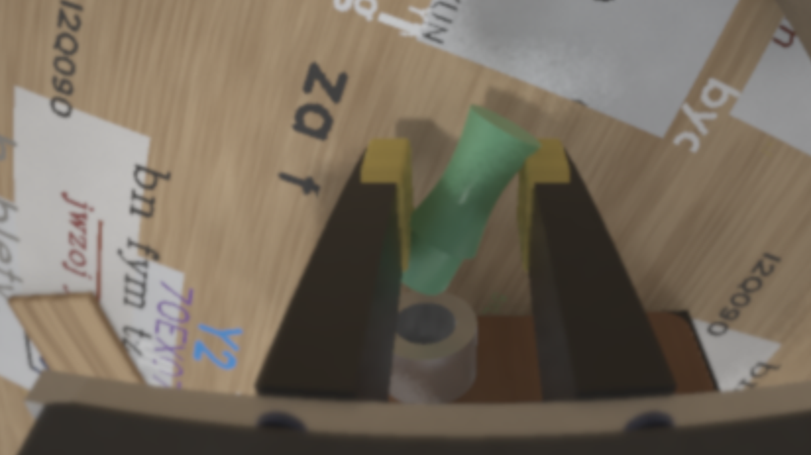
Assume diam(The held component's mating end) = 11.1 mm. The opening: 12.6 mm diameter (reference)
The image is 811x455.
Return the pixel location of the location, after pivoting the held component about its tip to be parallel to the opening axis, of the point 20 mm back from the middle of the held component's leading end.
(412, 185)

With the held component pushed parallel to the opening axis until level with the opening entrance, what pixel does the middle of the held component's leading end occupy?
(420, 331)

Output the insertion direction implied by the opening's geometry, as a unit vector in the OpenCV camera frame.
[0.00, 0.87, 0.49]

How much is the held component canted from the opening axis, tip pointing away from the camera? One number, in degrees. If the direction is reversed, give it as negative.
-10

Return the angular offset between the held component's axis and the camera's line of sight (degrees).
65

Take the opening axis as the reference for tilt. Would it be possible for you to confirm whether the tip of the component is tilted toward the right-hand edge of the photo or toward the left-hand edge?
It is tilted toward the left-hand edge.

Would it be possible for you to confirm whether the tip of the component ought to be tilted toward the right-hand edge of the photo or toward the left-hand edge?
It ought to be tilted toward the right-hand edge.

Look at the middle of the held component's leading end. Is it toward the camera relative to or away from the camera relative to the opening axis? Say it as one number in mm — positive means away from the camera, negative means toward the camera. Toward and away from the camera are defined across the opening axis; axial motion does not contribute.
-2.4

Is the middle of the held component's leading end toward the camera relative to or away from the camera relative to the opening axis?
Toward

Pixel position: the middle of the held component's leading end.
(417, 278)

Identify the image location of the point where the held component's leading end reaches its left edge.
(393, 268)

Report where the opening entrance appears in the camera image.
(424, 322)
